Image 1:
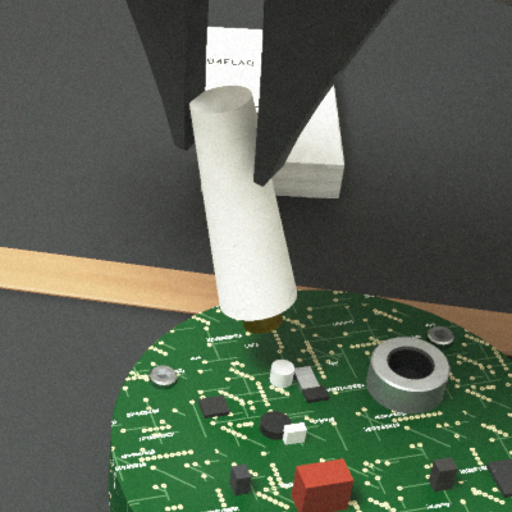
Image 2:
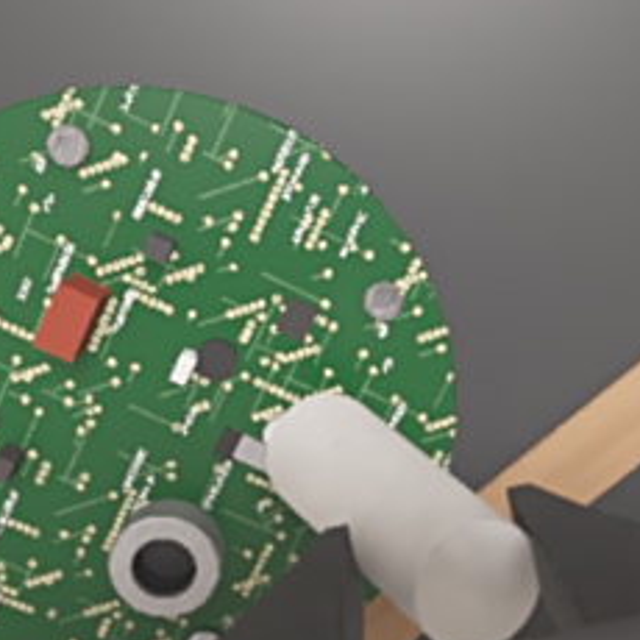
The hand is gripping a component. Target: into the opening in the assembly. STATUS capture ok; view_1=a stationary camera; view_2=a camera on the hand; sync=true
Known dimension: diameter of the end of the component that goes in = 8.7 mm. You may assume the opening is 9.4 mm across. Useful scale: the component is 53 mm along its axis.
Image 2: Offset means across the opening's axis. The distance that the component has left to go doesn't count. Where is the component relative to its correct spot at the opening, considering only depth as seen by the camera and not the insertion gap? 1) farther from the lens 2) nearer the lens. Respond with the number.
2
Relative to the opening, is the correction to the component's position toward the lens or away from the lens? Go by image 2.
Away from the lens
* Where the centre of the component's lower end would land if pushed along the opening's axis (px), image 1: [259, 348]
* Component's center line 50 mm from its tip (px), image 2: [465, 575]
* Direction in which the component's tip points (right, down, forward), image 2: [-0.33, -0.16, 0.93]
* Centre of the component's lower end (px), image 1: [262, 322]
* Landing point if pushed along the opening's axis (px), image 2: [313, 426]
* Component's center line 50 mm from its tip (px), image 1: [223, 112]
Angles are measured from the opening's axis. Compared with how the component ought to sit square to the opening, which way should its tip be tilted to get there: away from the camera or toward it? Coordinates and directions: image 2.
Toward it
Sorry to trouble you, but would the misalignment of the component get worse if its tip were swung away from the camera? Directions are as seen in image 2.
Yes
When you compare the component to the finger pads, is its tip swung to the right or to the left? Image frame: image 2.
Left
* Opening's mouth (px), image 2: [163, 568]
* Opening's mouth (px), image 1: [410, 362]
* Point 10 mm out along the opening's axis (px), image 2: [151, 600]
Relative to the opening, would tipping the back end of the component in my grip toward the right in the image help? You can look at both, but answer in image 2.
No
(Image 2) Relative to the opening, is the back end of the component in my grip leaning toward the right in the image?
Yes
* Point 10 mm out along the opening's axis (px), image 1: [419, 328]
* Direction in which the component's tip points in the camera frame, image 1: [0.21, 0.82, 0.54]
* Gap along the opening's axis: 8 mm
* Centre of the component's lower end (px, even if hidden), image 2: [312, 442]
